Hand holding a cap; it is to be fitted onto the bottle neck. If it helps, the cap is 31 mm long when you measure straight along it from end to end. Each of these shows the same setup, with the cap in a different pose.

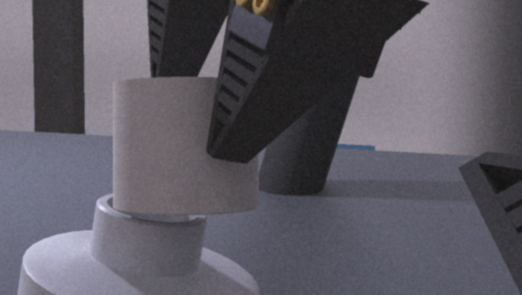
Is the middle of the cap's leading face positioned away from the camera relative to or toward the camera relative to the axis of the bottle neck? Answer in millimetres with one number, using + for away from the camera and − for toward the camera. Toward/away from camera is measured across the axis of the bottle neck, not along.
-15.4
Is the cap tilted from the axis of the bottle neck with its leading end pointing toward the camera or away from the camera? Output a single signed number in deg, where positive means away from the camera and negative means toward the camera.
-8.5
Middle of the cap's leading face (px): (186, 206)
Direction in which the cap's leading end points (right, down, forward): [0.01, 1.00, -0.07]
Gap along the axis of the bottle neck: 5.6 mm

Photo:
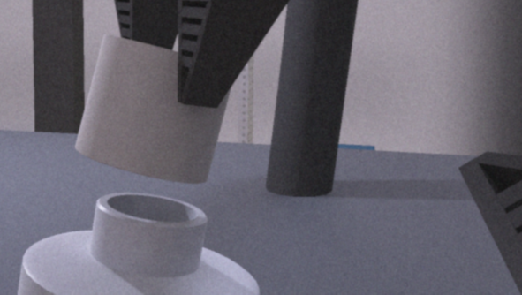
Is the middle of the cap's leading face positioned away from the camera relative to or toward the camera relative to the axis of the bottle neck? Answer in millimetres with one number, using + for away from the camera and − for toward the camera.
-2.3
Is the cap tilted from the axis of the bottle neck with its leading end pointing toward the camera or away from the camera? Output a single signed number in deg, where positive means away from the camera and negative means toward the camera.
-3.3
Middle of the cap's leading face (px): (141, 164)
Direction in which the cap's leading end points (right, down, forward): [-0.25, 0.97, 0.01]
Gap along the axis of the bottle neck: 11.8 mm

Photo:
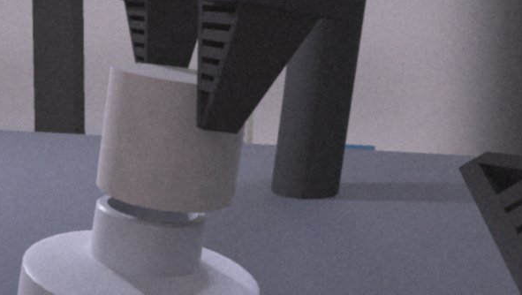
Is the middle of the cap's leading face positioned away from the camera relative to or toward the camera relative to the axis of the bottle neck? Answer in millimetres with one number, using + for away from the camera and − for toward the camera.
-6.5
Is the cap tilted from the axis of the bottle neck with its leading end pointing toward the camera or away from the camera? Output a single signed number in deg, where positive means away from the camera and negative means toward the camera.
2.2
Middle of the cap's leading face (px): (165, 190)
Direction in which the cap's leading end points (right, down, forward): [-0.14, 0.98, 0.11]
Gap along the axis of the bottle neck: 6.7 mm

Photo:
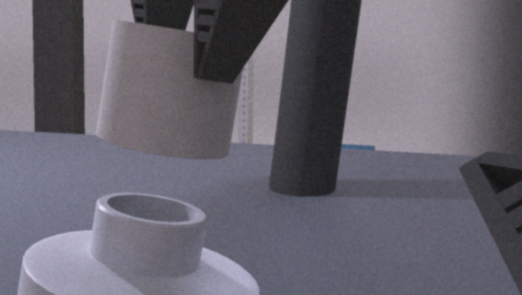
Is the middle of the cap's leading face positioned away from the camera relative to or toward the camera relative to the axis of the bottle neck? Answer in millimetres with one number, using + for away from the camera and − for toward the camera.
0.0
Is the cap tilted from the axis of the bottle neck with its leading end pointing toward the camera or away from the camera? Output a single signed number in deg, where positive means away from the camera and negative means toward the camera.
0.0
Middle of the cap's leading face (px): (162, 143)
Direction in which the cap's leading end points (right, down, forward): [-0.16, 0.98, 0.07]
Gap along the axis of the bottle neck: 17.7 mm
